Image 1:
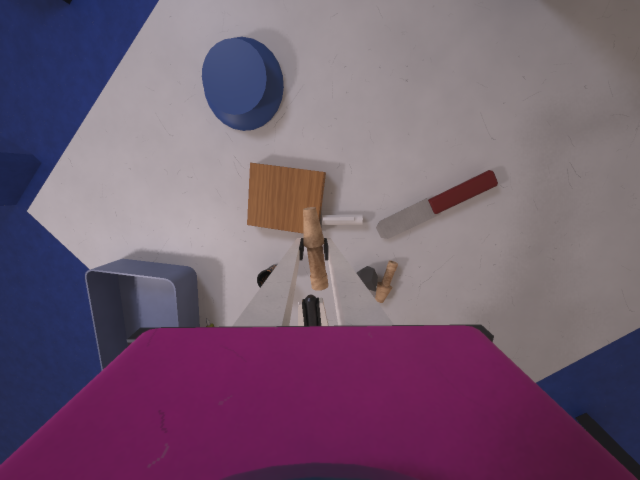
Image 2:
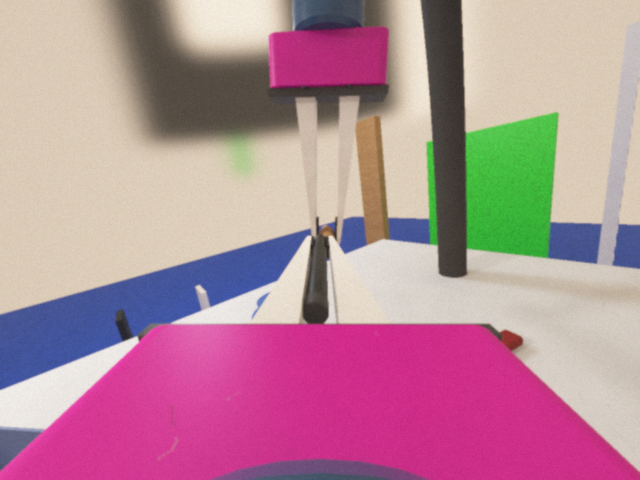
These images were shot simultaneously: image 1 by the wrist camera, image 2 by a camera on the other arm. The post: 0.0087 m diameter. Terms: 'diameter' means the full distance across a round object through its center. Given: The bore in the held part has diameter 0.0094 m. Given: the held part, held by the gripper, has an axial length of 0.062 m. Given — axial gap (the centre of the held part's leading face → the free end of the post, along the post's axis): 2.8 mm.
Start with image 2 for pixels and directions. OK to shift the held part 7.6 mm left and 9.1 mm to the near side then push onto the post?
Not yet. Swing the held part's back end 3.2° right, pivoting on its leading end. Then make that move, and guide it straight on.
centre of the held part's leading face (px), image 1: (320, 286)
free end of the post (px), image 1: (310, 296)
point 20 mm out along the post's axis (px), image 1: (308, 271)
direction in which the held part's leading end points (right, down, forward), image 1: [0.12, 0.96, 0.26]
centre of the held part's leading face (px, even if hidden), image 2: (330, 248)
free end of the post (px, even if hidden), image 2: (320, 238)
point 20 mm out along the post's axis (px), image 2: (320, 232)
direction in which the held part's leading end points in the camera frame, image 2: [0.04, 0.26, -0.96]
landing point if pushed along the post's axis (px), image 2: (330, 249)
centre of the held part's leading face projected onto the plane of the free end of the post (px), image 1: (320, 289)

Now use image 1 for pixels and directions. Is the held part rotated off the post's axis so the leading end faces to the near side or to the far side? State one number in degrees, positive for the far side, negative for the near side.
-0.4
